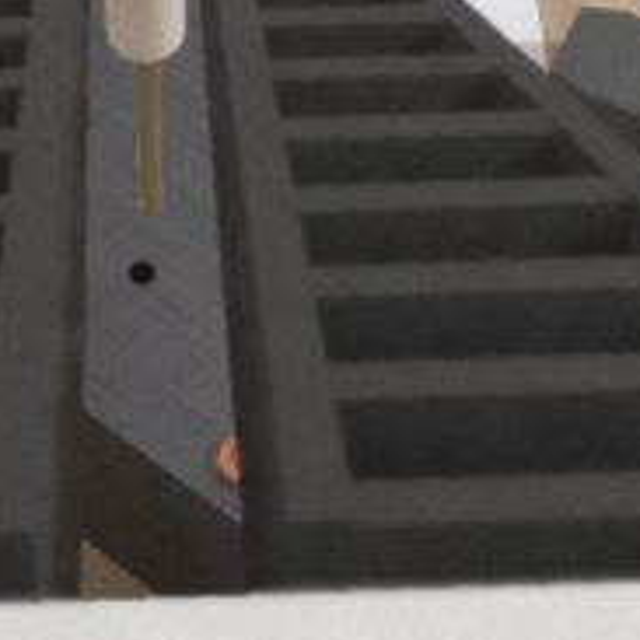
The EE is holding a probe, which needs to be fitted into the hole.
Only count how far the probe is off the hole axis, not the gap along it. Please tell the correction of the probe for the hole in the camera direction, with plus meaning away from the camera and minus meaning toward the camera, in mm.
-1.9 mm
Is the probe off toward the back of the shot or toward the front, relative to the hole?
Toward the back
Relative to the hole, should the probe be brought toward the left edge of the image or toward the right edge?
It should be brought toward the left edge.
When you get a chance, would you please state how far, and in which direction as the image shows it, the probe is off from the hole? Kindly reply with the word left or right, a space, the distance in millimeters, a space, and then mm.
right 1.1 mm
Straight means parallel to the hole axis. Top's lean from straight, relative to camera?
4° toward the camera.
